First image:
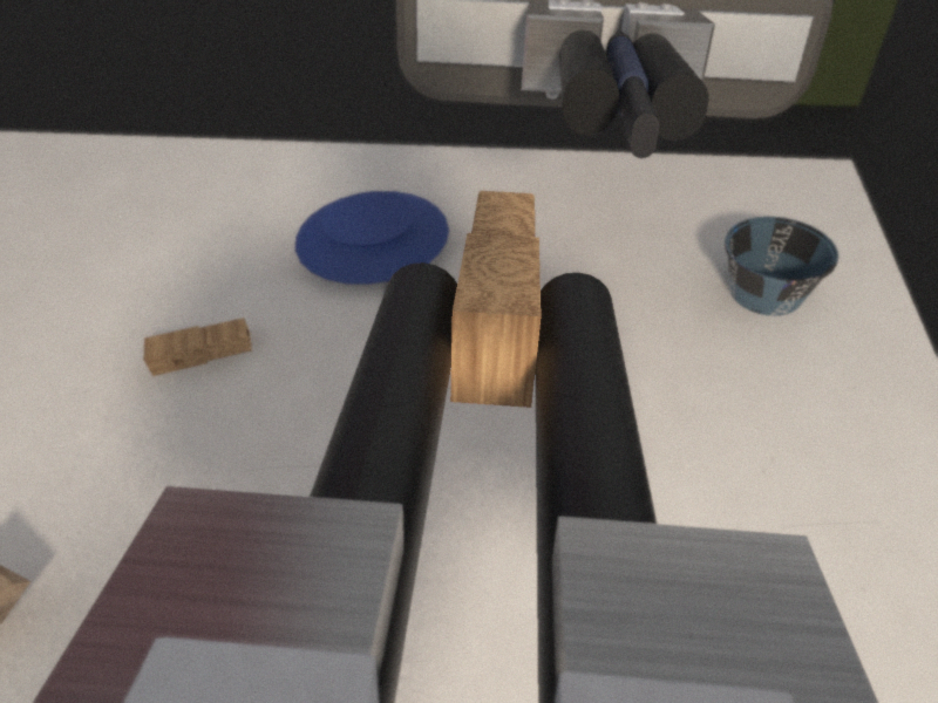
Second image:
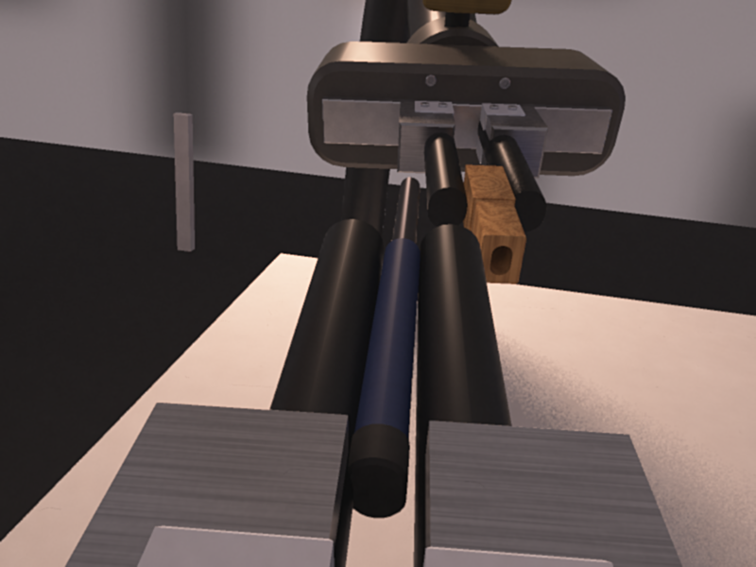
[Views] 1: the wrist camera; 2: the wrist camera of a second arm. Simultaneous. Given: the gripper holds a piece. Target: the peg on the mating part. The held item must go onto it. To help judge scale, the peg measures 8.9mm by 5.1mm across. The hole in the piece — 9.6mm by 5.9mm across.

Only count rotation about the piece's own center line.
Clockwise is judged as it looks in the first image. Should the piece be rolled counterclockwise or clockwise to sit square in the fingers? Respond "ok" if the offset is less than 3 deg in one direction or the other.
ok
